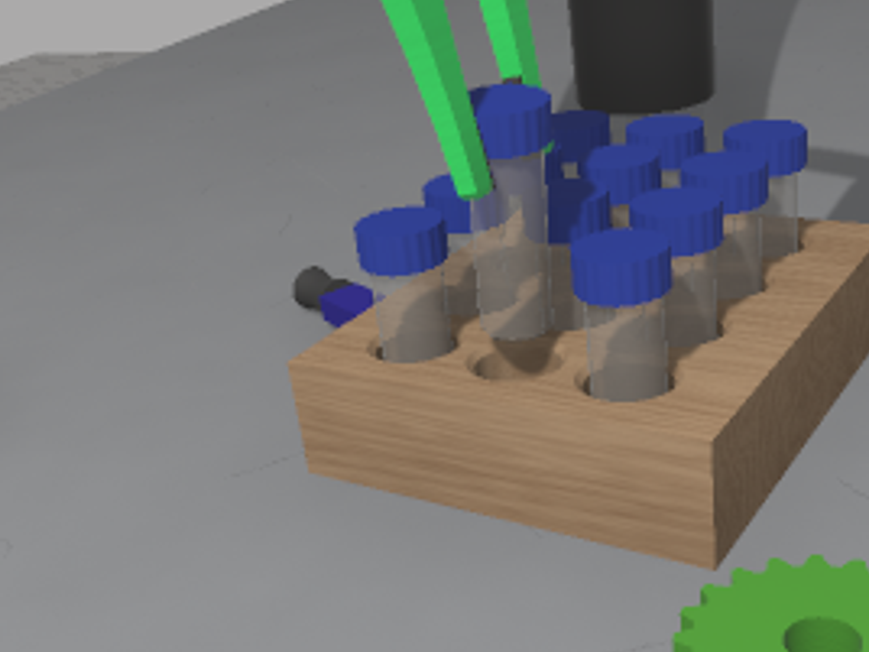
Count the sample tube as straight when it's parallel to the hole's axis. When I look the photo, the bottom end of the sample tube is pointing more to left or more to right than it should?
left

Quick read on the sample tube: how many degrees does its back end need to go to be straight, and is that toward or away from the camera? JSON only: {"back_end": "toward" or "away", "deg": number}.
{"back_end": "away", "deg": 4}

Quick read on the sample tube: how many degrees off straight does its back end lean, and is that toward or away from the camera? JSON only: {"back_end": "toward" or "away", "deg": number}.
{"back_end": "toward", "deg": 4}

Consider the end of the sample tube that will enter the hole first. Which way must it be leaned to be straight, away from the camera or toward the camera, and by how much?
Toward the camera, 4°

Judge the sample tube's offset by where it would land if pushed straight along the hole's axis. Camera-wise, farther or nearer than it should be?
Farther
